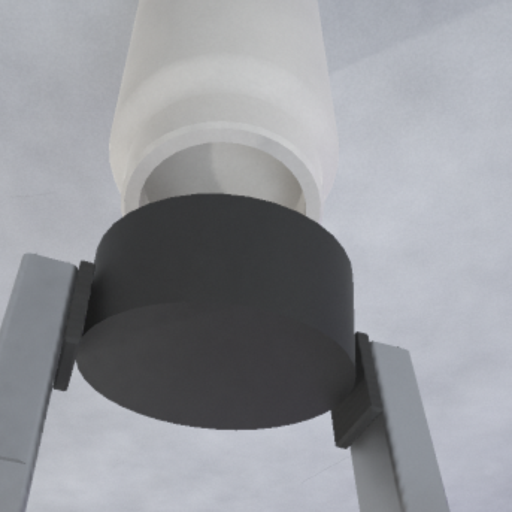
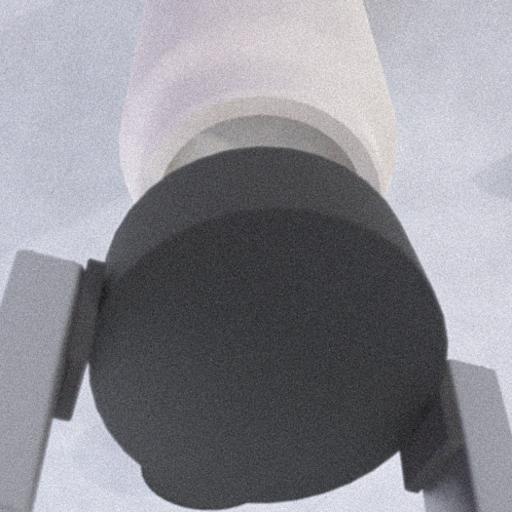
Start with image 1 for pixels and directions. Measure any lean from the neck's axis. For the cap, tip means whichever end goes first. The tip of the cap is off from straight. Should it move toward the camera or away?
away
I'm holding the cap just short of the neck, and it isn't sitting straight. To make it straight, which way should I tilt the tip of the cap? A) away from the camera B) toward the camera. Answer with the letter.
A
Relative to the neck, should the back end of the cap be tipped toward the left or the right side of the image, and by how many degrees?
Toward the right side, 3 degrees
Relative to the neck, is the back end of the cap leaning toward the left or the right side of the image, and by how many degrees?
Toward the left side, 3 degrees
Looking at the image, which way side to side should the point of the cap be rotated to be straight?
Left
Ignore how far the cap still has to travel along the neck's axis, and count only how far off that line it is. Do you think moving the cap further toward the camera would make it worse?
Yes
